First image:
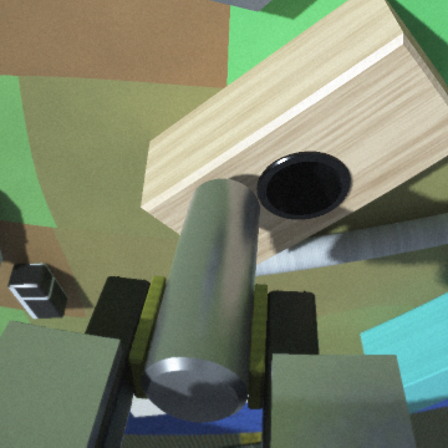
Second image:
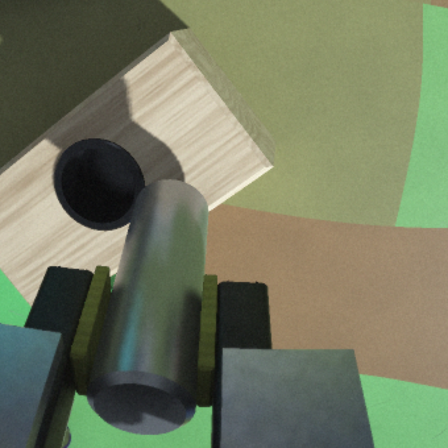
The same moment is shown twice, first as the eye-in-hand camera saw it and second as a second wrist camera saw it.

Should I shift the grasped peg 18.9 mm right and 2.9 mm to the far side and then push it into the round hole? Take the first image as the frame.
No. Tilt the grasped peg's rear end 4.6° right and 14.9° to the far side, pivoting on its tip. Then make that move, and slide it straight in.
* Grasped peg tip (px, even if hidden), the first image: (225, 206)
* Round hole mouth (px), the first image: (304, 189)
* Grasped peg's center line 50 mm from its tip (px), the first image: (196, 376)
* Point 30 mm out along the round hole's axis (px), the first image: (322, 293)
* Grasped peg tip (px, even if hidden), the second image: (172, 207)
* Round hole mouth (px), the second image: (97, 186)
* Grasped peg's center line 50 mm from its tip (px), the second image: (143, 388)
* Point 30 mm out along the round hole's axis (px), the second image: (46, 232)
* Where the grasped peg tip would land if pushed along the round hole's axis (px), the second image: (176, 199)
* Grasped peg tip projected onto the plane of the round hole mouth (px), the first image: (224, 188)
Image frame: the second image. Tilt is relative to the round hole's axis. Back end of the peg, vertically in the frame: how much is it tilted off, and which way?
14.6°, down
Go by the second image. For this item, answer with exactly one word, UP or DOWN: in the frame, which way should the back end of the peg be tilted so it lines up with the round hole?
UP
